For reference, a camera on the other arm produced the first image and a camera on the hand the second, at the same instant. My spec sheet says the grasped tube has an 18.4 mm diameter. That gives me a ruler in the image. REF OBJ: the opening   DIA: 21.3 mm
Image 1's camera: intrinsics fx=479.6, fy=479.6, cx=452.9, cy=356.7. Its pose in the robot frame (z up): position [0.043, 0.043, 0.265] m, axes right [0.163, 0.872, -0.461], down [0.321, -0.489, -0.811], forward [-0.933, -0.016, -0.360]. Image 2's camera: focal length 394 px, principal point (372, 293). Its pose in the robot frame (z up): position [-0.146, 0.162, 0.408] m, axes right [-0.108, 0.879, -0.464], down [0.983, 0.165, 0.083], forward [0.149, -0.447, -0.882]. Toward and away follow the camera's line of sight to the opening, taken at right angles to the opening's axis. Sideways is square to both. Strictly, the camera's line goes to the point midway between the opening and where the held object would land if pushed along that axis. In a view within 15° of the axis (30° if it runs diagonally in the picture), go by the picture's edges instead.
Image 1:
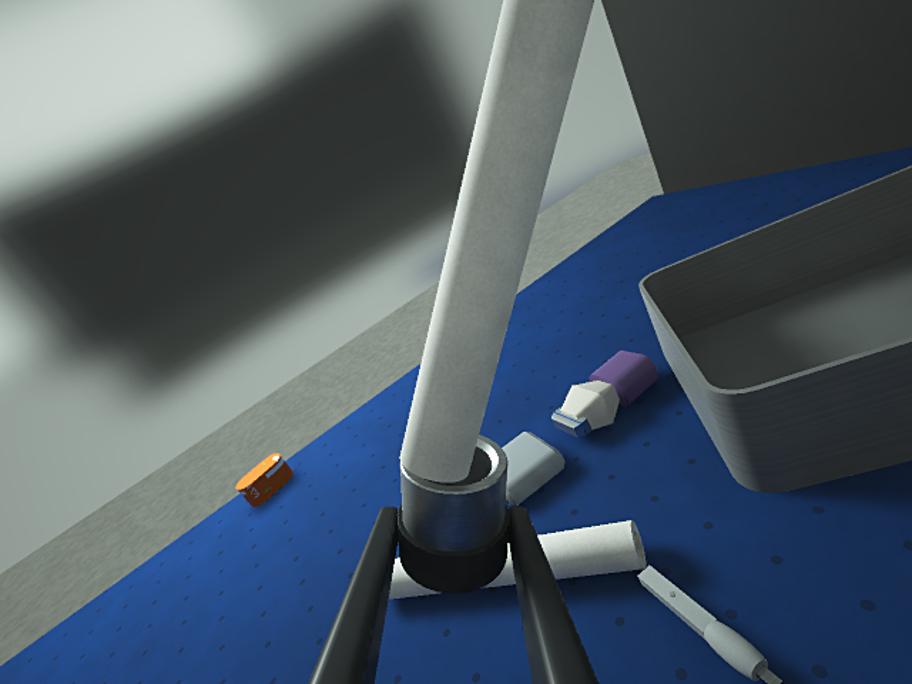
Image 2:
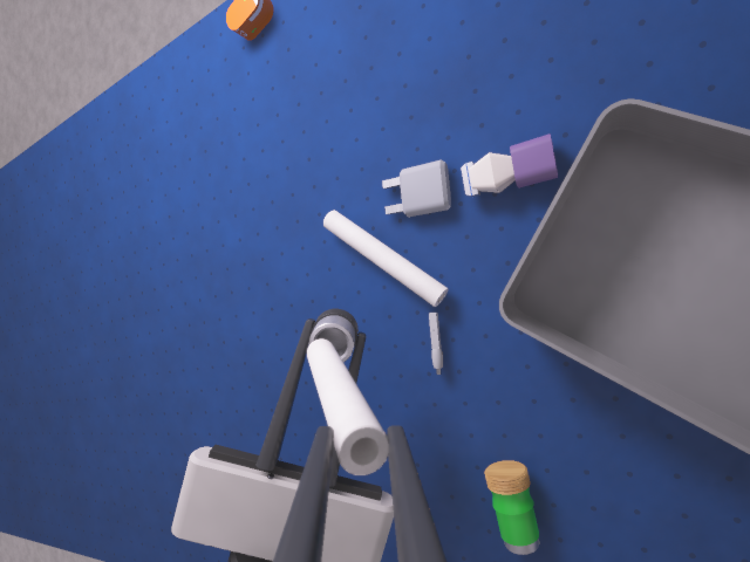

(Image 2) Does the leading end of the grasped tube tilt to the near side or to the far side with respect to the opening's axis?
far side

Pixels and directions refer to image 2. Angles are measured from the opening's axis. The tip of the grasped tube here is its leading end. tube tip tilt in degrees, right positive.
-12

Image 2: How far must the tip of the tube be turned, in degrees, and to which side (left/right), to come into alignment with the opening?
12 degrees, right

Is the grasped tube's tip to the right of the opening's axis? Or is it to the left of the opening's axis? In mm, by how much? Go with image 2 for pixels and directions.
left, 4.6 mm

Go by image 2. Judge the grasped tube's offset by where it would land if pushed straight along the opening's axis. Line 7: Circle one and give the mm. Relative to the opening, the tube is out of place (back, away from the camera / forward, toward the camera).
Back, away from the camera, 6.7 mm

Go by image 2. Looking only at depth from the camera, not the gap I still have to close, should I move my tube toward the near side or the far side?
Toward the near side.
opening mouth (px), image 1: (454, 458)
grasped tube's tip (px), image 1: (434, 463)
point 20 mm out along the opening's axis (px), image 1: (454, 393)
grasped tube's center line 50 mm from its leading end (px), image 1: (481, 275)
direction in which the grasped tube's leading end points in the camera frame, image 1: [-0.23, 0.95, 0.23]
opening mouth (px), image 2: (331, 344)
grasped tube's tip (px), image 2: (320, 352)
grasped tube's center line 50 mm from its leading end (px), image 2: (332, 377)
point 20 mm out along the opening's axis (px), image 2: (327, 355)
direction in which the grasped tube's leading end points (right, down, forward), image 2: [-0.24, -0.12, 0.96]
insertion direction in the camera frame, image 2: [0.01, -0.21, 0.98]
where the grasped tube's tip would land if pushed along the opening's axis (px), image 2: (321, 351)
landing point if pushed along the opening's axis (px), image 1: (434, 471)

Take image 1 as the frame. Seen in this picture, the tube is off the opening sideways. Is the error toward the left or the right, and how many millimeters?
Toward the left, 5.2 mm

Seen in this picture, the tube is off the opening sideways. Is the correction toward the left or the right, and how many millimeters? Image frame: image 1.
Toward the right, 5.2 mm
